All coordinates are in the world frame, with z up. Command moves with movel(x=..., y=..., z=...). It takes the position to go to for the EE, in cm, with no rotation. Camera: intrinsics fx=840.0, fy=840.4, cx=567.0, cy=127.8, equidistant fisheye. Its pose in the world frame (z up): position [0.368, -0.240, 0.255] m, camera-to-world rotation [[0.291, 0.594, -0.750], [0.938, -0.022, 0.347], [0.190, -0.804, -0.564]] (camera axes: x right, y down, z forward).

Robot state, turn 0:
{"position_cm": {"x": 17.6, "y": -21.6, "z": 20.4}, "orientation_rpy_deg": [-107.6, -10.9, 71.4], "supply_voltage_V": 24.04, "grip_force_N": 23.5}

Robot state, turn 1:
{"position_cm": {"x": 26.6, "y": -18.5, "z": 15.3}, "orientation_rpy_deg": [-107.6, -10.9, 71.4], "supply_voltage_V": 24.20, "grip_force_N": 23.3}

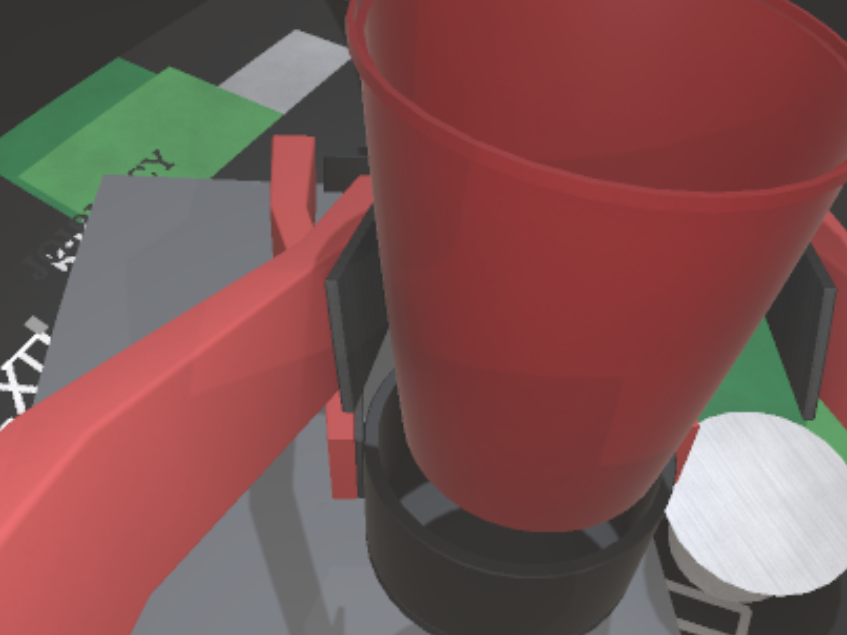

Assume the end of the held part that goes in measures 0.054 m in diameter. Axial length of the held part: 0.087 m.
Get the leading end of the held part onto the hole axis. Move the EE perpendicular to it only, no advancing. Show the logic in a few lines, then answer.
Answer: Now at {"x": 26.6, "y": -18.5, "z": 15.3}
Move by {"x": -0.2, "y": -0.1, "z": 0.0}
x: 26.6 - 0.2 = 26.4
y: -18.5 - 0.1 = -18.6
z: 15.3 + 0.0 = 15.3
So: movel(x=26.4, y=-18.6, z=15.3)
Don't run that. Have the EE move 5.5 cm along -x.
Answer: movel(x=21.1, y=-18.5, z=15.3)
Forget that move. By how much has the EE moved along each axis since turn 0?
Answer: {"x": 9.0, "y": 3.1, "z": -5.1}
